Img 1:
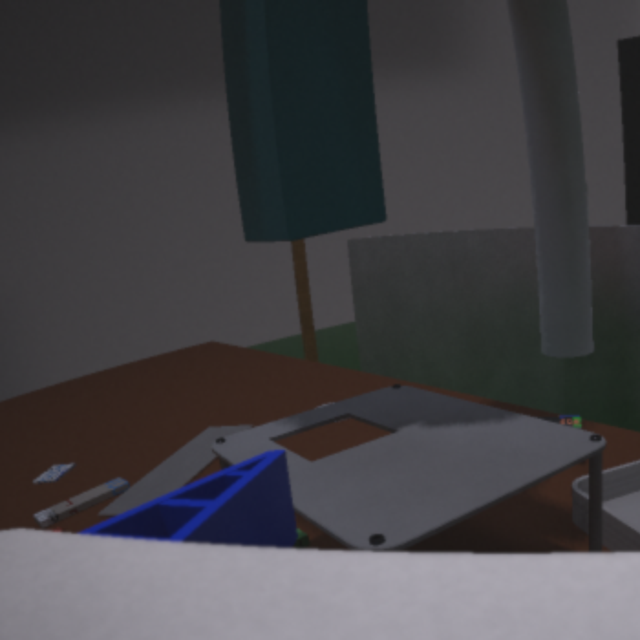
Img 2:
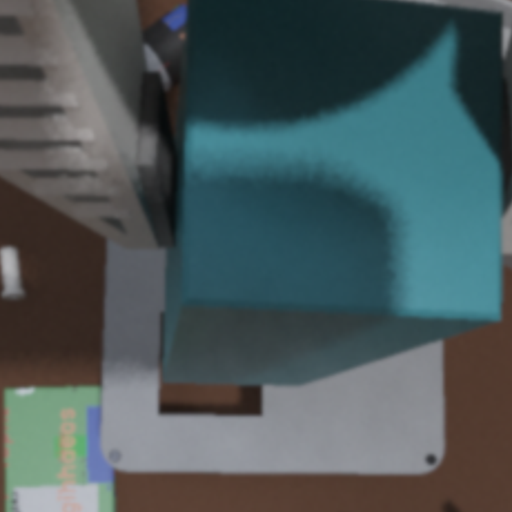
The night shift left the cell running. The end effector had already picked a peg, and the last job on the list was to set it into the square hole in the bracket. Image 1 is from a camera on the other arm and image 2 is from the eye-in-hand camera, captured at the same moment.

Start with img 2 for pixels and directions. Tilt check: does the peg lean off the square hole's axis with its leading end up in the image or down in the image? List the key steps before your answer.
Leading end at (233, 316)
50 mm back along its center line: (256, 284)
If it were straight, that would be at (244, 266)
The difference has a component of 16.9 px down in the image
At about 4.43 px/mm, that's 16.9 / 4.43 = 3.8 mm
Its top leans asin(3.8 / 50) = 4° that way, so its leading end points up in the image
=> Up
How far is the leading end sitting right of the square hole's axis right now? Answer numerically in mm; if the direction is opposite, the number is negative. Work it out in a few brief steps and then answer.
Leading end at (233, 316), square hole at (211, 364)
Gap along the axis ≈ 77.3 mm
Pushed straight in, it lands at (223, 362)
Its miss has a component of 11.7 px right
Scale that way ≈ 2.7 px/mm
Offset = 11.7 / 2.7 = 4.3 mm
=> 4.3
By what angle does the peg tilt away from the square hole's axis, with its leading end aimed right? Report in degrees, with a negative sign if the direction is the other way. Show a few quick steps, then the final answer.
Leading end at (233, 316)
50 mm back along its center line: (256, 284)
If it were straight, that would be at (244, 266)
The difference has a component of 12.3 px right
At about 4.55 px/mm, that's 12.3 / 4.55 = 2.7 mm
Its top leans asin(2.7 / 50) = 3° that way, so its leading end points left
=> -3
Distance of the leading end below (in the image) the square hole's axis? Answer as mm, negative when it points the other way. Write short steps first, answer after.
Leading end at (233, 316), square hole at (211, 364)
Gap along the axis ≈ 77.3 mm
Pushed straight in, it lands at (223, 362)
Its miss has a component of 2.3 px up in the image
Scale that way ≈ 2.65 px/mm
Offset = 2.3 / 2.65 = 0.9 mm
=> -0.9
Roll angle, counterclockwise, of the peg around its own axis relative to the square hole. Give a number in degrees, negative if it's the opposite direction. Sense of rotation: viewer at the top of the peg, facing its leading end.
0
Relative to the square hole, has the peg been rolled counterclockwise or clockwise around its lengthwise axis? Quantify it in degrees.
0 degrees
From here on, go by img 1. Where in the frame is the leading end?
(313, 231)
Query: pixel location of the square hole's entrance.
(331, 435)
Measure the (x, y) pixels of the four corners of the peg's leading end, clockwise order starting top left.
(247, 242), (332, 223), (384, 222), (290, 241)
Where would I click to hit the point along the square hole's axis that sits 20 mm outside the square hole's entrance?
(324, 385)
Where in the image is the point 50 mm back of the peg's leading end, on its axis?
(297, 94)
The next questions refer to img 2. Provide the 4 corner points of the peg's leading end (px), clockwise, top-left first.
(168, 247), (298, 255), (296, 383), (165, 380)
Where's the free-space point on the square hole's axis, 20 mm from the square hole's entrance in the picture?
(212, 355)
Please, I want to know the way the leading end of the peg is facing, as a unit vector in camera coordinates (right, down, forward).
[-0.19, 0.04, 0.98]
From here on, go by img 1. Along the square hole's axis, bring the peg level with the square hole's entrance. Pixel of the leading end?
(339, 436)
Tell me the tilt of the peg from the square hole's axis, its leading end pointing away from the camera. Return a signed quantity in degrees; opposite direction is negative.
5
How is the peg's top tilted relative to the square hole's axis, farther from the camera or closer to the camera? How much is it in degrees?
Closer, 5 degrees
